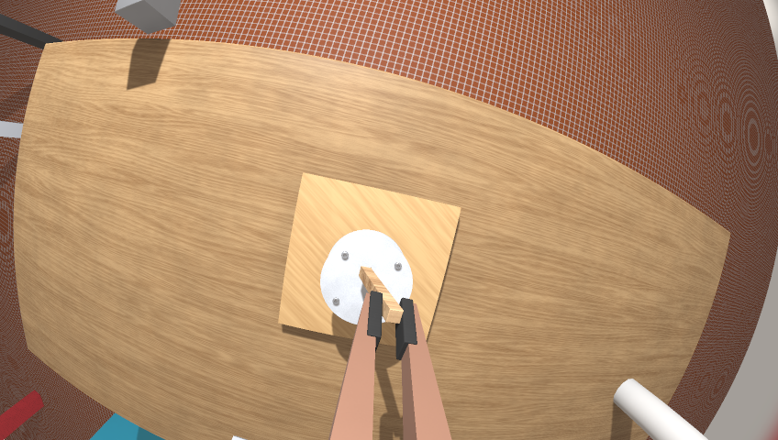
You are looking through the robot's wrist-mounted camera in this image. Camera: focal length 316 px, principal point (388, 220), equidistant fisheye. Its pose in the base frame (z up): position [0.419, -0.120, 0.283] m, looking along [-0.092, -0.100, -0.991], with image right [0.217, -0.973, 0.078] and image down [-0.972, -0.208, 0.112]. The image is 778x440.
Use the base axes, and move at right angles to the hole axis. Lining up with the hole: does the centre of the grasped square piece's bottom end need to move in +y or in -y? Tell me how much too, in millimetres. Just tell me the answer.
-y, 1.0 mm
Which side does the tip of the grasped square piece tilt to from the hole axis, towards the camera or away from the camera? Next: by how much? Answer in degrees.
towards, 2.2 deg
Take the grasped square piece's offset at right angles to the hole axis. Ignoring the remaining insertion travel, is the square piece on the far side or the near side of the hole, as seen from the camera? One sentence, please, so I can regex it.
It is on the near side.
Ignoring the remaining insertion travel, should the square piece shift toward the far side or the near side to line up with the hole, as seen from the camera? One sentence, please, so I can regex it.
It should shift toward the far side.
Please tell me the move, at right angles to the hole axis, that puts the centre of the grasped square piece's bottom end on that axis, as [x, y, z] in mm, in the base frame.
[-2.3, -1.0, 0.0]
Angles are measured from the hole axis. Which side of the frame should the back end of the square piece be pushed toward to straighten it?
Left
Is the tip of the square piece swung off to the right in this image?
No.
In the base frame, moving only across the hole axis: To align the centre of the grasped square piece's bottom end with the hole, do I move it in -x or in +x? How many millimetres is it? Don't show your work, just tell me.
-x, 2.3 mm
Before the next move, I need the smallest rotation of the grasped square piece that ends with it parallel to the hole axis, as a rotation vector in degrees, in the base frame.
[-11, 0, 0]
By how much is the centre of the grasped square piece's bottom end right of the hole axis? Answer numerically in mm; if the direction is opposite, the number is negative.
-0.5
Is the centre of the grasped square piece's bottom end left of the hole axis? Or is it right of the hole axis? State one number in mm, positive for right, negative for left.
-0.5
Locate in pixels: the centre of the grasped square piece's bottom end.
(364, 271)
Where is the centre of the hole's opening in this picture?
(365, 271)
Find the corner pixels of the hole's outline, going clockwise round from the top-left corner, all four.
(361, 265), (371, 267), (369, 277), (359, 275)
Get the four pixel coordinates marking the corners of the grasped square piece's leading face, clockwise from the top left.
(360, 265), (370, 267), (368, 277), (358, 275)
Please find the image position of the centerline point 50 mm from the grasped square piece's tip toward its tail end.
(382, 297)
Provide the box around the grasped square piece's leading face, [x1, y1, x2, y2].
[358, 265, 370, 277]
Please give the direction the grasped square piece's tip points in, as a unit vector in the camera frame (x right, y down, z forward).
[-0.27, -0.15, 0.95]
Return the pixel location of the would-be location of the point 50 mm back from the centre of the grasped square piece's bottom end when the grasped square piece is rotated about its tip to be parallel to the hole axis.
(365, 295)
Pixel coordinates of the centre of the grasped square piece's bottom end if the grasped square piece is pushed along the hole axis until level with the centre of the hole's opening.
(364, 268)
